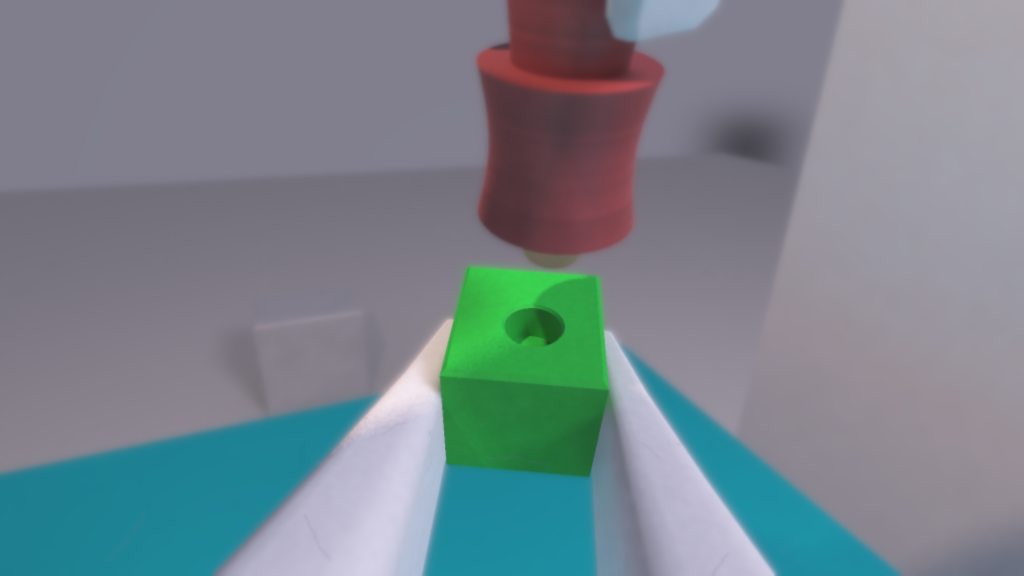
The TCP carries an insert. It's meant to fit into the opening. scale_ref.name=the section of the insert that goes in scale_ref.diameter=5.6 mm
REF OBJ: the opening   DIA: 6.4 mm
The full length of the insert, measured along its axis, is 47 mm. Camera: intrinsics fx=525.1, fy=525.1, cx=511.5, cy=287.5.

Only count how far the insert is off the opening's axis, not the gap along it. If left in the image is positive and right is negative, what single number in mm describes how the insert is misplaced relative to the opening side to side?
-1 mm
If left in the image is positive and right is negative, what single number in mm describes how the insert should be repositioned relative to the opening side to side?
+1 mm
